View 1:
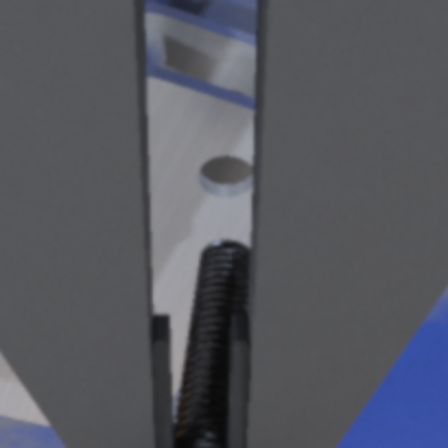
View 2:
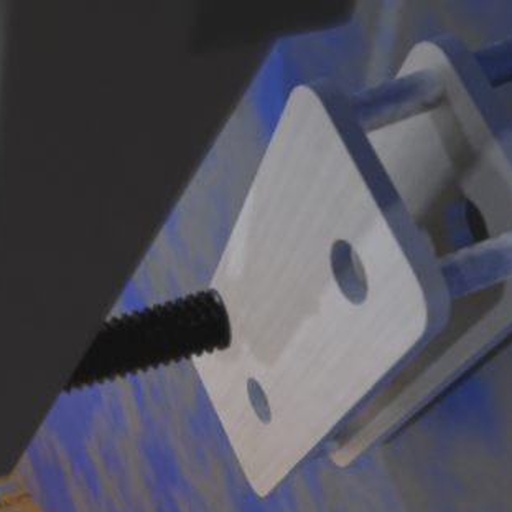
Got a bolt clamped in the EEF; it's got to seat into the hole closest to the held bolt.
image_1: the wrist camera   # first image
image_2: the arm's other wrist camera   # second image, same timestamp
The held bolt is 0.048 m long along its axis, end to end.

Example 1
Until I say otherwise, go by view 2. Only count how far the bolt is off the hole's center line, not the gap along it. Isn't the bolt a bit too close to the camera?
Yes
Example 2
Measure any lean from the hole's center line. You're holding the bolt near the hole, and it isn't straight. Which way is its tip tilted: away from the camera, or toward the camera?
toward
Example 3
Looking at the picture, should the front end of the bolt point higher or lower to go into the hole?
higher
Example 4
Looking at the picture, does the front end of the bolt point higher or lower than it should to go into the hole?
lower
